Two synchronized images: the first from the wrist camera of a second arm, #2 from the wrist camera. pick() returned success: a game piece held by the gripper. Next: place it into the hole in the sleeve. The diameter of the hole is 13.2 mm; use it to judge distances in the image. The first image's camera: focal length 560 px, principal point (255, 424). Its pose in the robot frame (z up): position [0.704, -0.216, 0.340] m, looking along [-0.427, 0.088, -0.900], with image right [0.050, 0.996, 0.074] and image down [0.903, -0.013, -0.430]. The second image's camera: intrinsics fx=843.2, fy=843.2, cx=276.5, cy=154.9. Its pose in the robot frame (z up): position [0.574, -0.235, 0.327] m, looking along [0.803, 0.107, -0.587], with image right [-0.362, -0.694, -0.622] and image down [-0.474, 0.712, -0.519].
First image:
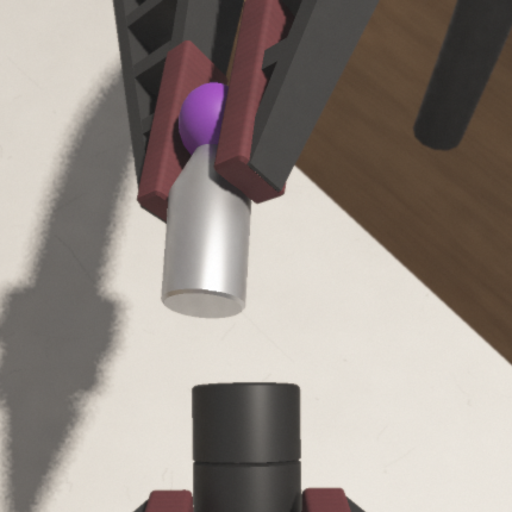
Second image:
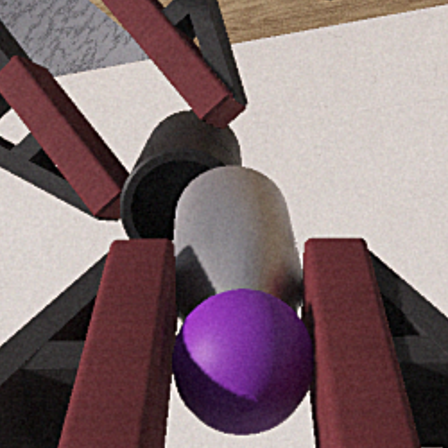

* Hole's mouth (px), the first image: (246, 385)
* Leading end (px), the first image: (203, 306)
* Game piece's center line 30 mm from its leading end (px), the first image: (215, 124)
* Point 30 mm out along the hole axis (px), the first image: (243, 184)
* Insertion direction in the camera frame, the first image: [0.01, 1.00, 0.01]
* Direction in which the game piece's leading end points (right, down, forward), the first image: [-0.05, 0.99, -0.11]
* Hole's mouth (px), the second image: (182, 209)
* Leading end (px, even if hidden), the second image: (232, 217)
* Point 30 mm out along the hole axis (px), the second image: (165, 292)
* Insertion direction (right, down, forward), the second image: [-0.05, -0.20, 0.98]
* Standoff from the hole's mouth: 12.4 mm
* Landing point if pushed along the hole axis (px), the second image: (231, 191)
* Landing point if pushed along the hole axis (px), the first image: (204, 387)

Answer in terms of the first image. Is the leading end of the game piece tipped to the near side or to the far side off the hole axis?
Near side

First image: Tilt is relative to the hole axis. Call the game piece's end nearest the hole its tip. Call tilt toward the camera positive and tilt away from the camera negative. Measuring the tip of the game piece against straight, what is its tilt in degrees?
+6°

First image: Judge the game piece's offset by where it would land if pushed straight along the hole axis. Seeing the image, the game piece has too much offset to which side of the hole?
The left

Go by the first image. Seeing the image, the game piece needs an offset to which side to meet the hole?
The right

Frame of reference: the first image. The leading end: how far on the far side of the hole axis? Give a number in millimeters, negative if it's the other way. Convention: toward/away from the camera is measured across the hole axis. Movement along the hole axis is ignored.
2.7

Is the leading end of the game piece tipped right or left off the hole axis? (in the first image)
Left

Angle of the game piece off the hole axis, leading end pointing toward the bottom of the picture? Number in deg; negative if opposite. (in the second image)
-8

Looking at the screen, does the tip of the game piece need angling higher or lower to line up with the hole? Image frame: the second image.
Lower
